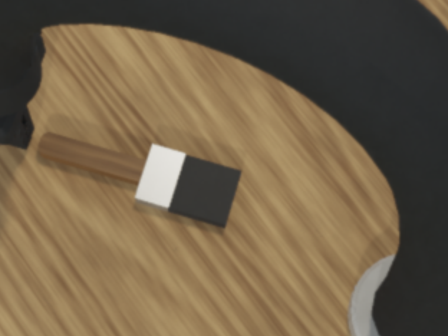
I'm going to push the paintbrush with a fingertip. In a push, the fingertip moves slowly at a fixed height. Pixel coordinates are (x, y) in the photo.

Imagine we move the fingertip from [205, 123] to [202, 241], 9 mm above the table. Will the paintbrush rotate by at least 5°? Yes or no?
Yes
